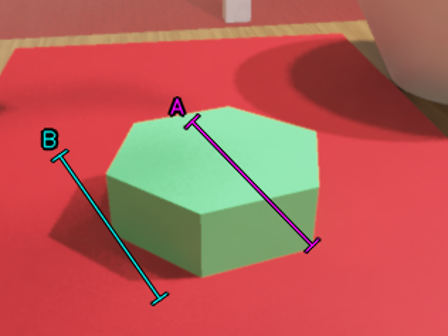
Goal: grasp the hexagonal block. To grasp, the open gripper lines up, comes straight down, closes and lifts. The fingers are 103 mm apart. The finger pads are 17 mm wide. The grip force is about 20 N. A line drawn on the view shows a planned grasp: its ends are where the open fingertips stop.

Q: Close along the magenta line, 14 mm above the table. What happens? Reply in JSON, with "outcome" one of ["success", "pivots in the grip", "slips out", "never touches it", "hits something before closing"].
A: {"outcome": "success"}
